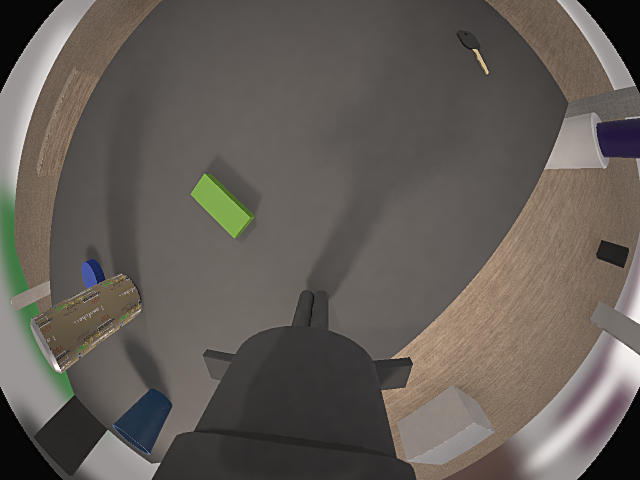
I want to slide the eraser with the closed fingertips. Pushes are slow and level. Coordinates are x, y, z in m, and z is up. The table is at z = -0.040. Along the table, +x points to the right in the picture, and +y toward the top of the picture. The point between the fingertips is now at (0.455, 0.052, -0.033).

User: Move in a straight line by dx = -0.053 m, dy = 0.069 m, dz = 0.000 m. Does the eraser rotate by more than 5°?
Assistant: Yes
